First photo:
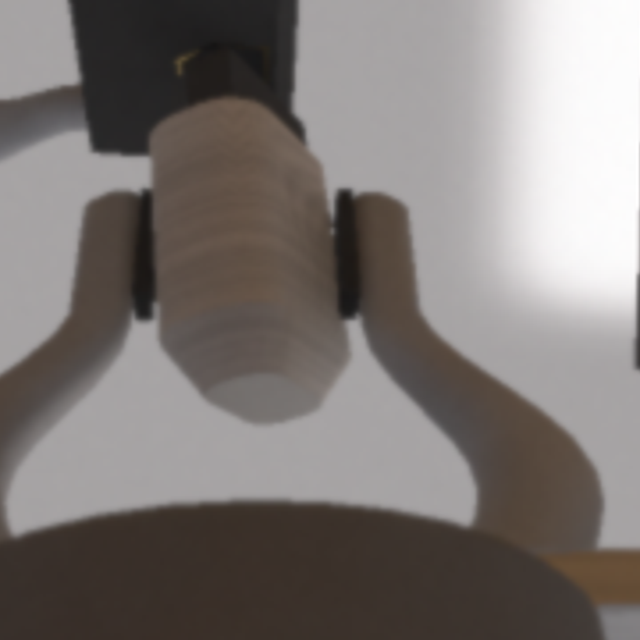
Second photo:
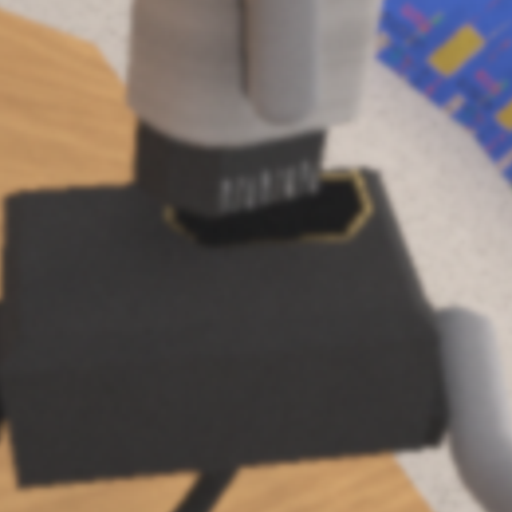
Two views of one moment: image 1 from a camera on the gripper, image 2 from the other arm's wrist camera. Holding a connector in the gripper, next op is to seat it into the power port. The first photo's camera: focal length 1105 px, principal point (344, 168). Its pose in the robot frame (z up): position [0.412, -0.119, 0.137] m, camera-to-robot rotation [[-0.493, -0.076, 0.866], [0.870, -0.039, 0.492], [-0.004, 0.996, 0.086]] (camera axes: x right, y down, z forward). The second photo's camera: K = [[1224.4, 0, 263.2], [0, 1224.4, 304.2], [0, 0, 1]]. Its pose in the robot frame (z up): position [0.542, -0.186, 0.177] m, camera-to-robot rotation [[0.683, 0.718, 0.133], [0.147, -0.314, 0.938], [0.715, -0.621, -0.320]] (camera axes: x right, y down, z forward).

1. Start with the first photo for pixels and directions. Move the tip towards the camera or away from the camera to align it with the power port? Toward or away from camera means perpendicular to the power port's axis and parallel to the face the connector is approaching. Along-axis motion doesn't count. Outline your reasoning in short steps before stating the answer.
The first photo: tip at (233, 99), power port at (223, 103)
The second photo: tip at (237, 185), power port at (269, 210)
Let g be the gap along the axis, d the offset away from the first photo's camera, and s the offset to the right in the first photo
s ≈ 1.4 mm
In the first photo it looks -0.7 mm out along the axis: 0.72 g + 0.7 d = -0.7
In the second photo it looks -3.5 mm across the axis (right is positive): 1.0 d - 0.07 s = -3.5
Solving: g = 2.3 mm, d = -3.4 mm
=> Away
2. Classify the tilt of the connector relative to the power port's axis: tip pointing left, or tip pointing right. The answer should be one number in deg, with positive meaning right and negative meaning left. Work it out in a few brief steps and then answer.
Tip at (233, 99)
30 mm back along its center line: (254, 299)
If it were straight, that would be at (212, 282)
The difference has a component of 44.0 px right
At about 8.51 px/mm, that's 44.0 / 8.51 = 5.2 mm
Its rear end leans asin(5.2 / 30) = 10° that way, so its tip points left
=> -10
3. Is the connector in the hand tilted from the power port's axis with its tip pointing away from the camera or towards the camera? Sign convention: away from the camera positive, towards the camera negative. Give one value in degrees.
-6
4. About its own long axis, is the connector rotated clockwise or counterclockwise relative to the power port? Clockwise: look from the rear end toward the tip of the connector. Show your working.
Across its tip, its midline runs from (200, 114) to (268, 85)
Matched to the power port, that would run from (194, 102) to (273, 97)
So it's rolled about 31° counterclockwise
=> Counterclockwise
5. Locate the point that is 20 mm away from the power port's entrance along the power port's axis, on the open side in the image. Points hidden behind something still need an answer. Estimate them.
(208, 216)
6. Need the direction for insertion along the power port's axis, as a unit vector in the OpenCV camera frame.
[0.02, -0.75, 0.66]
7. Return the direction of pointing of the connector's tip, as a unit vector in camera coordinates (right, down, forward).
[-0.14, -0.83, 0.55]
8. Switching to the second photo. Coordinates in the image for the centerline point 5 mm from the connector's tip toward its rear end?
(242, 142)
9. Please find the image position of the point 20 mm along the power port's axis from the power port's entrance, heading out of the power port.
(273, 45)
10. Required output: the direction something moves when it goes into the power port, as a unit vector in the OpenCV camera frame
[-0.02, 0.76, 0.65]
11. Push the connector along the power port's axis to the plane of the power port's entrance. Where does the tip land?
(237, 203)
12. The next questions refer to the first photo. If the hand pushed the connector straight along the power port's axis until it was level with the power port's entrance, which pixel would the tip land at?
(235, 87)
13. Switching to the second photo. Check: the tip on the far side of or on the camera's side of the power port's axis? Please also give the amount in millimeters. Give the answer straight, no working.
Far side, 1.2 mm
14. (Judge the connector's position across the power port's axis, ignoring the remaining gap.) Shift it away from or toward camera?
Toward
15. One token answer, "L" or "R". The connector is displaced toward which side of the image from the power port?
L
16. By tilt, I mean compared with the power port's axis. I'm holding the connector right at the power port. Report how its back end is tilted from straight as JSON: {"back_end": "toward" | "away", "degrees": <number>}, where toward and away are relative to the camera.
{"back_end": "away", "degrees": 10}
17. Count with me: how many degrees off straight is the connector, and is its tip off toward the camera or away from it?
10 degrees, toward the camera.
